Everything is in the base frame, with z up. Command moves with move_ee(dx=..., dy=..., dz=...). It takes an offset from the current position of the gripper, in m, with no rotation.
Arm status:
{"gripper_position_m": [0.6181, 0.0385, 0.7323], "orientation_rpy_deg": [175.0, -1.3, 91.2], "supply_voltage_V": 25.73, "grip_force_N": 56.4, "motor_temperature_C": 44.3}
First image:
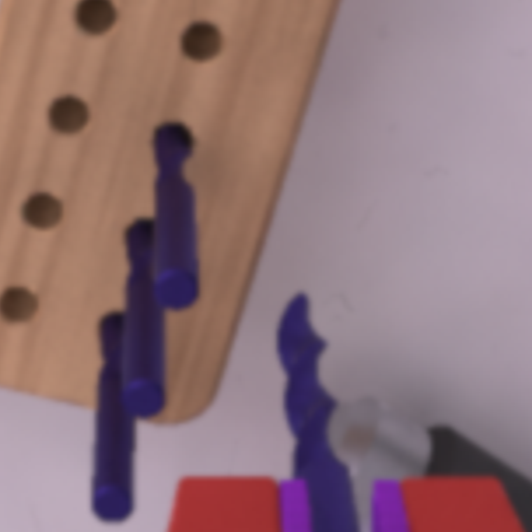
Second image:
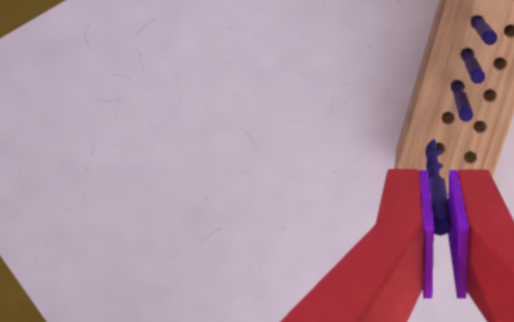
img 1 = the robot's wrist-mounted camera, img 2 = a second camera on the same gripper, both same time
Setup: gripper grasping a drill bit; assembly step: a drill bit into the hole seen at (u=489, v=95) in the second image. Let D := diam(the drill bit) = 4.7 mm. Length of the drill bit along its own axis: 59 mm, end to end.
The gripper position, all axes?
[0.6181, 0.0385, 0.7323]
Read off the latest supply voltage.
25.73 V
